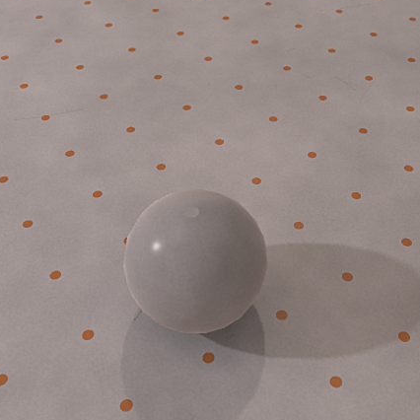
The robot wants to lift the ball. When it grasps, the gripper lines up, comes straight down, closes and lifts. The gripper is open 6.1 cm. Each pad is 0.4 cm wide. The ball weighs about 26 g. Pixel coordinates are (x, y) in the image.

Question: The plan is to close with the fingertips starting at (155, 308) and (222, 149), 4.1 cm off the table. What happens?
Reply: It slips out as the fingers close.
